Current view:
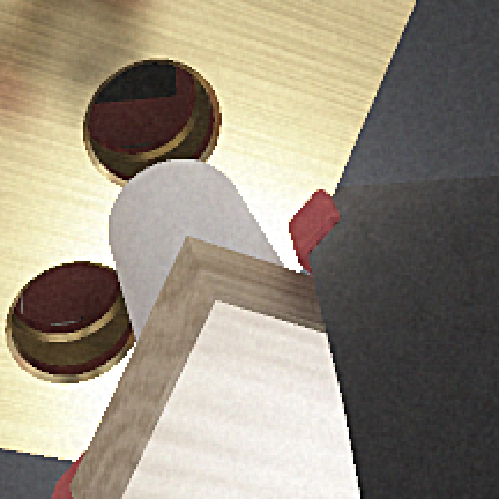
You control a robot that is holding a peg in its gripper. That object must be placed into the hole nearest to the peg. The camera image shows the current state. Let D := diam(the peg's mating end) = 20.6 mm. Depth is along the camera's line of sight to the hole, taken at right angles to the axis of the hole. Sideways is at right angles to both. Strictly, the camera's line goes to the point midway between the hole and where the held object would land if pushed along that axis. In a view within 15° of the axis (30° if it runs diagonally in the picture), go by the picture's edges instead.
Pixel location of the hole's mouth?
(153, 126)
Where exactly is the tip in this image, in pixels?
(177, 224)
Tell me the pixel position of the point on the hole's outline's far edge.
(180, 177)
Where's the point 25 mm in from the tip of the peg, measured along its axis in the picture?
(216, 313)
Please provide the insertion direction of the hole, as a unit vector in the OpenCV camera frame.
[-0.27, -0.25, 0.93]
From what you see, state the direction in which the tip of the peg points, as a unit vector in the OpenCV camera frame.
[-0.24, -0.24, 0.94]
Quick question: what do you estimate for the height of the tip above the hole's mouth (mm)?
30.1
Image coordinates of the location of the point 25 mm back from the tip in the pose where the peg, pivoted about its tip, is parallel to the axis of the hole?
(222, 314)
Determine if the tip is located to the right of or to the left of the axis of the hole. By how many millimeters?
4.1 mm left
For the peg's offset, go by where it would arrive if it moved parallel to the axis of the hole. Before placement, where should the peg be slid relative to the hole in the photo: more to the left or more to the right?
It should be slid more to the right.
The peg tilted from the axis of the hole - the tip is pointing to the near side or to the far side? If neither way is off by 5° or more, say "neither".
neither
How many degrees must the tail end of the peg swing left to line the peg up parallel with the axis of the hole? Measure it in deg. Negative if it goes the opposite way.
-1
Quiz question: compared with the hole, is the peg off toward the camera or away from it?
Away from it
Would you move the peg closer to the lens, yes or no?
Yes
